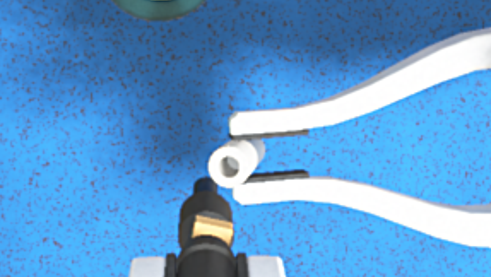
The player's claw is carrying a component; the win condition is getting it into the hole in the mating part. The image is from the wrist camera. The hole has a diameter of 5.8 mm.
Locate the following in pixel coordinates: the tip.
(205, 187)
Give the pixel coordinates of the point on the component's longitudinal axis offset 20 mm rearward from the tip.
(205, 225)
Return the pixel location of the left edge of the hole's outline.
(217, 166)
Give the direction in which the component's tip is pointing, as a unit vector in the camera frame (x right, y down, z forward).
[-0.02, -0.39, 0.92]
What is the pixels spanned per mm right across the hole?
3.8
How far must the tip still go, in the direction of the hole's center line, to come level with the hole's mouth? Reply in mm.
Hard to tell when looking along the axis: probably 13 to 33 mm. A look from the side would help.
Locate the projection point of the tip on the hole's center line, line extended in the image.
(205, 188)
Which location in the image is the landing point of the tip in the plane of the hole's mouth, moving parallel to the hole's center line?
(228, 166)
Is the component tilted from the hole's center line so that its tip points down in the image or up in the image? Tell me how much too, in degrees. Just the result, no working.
11 degrees up
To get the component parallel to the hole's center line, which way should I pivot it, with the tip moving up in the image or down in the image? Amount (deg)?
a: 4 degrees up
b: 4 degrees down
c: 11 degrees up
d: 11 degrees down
d
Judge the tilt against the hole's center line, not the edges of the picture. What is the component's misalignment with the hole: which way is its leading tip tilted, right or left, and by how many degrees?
Left, 11 degrees
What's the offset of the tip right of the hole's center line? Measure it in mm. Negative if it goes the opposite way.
0
